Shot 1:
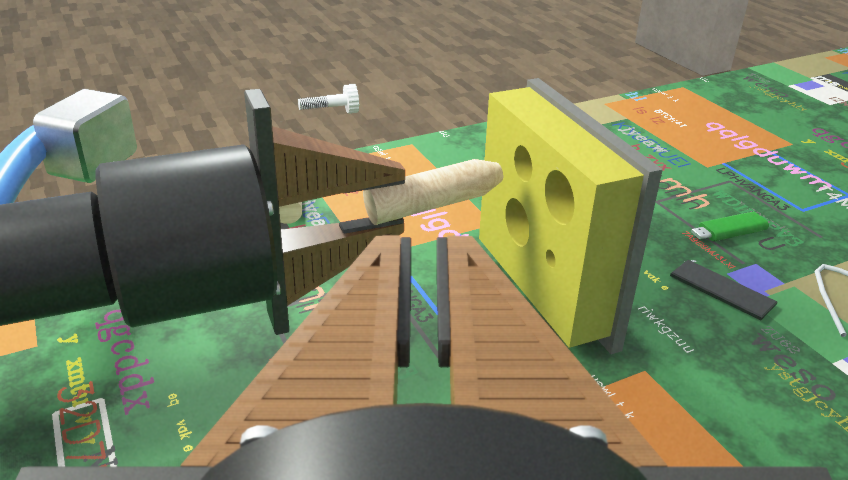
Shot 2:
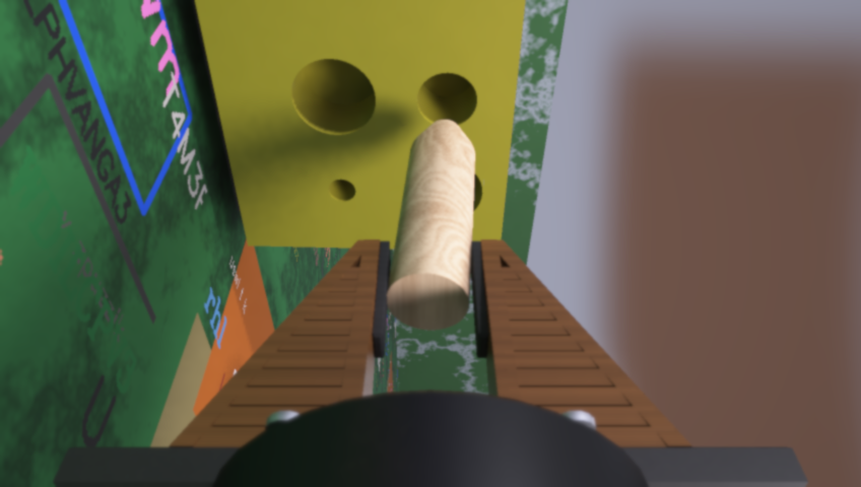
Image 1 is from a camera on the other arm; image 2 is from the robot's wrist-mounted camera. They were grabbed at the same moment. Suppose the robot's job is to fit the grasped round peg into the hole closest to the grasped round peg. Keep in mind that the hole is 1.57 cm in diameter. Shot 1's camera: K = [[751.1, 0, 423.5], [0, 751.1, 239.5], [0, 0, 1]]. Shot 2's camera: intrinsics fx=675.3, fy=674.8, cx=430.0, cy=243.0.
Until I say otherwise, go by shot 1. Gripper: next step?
Swing the grasped round peg's back end 3° toward the top of the picture, pivoting on its leading end. Shift the grasped round peg 1.6 mm toward the top of the picture and 1.7 mm further from the camera. Then slide it straight in.
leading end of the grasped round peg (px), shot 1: [498, 172]
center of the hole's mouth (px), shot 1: [523, 163]
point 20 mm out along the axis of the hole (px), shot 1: [480, 171]
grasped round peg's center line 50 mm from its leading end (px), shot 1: [386, 201]
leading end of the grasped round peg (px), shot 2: [444, 133]
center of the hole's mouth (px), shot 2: [447, 100]
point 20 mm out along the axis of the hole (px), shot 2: [446, 141]
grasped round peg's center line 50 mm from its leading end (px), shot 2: [430, 276]
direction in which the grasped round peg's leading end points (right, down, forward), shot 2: [0.07, -0.67, 0.74]
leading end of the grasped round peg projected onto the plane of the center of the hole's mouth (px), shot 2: [444, 108]
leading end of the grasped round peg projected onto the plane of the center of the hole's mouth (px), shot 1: [525, 167]
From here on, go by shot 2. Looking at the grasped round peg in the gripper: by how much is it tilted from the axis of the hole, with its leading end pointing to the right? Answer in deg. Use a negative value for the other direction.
3
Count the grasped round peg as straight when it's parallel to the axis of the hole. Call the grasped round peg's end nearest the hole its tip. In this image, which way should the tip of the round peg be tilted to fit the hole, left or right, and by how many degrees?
Left, 3 degrees
